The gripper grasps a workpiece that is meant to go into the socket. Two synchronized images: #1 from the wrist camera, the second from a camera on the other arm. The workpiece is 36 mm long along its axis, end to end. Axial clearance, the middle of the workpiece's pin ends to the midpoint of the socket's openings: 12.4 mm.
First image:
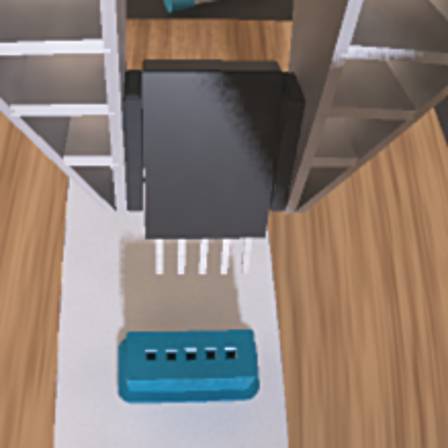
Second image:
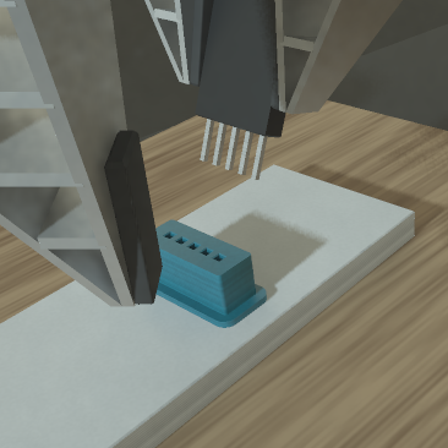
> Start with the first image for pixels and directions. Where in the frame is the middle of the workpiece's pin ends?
[202, 272]
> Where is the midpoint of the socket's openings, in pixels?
[191, 354]
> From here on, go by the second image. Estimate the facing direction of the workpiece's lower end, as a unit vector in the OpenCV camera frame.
[-0.21, 0.93, 0.29]
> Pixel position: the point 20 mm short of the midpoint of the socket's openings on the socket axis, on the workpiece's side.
[176, 151]
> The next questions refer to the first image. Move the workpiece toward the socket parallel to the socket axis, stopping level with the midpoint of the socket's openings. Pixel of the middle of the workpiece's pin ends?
[197, 299]
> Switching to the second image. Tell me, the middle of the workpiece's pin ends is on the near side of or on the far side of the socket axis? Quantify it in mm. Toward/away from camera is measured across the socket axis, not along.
6 mm to the far side
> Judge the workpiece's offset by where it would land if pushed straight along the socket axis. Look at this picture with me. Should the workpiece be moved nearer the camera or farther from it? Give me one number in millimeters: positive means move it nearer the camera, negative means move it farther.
+6 mm
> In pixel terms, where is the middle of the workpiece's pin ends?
[228, 169]
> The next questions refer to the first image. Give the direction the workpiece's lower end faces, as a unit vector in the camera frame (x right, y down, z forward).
[0.01, 0.83, 0.56]
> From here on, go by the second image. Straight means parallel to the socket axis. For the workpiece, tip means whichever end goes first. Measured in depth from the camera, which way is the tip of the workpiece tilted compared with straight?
Toward the camera
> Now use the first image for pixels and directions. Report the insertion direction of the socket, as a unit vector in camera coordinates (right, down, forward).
[0.00, 0.52, 0.86]
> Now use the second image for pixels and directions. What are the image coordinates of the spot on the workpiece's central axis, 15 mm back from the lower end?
[243, 90]
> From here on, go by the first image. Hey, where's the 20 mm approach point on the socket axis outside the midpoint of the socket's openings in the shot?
[199, 315]
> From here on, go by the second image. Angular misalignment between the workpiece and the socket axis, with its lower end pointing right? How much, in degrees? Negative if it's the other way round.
-19
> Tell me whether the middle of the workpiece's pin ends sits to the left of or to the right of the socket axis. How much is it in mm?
9 mm right
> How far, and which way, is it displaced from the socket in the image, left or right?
9 mm right
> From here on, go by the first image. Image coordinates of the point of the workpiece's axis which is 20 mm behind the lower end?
[208, 166]
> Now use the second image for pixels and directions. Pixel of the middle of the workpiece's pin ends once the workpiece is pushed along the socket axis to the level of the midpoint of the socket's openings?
[236, 224]
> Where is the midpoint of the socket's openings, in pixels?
[193, 245]
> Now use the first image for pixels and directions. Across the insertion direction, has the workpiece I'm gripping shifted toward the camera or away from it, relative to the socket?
It has shifted away from the camera.
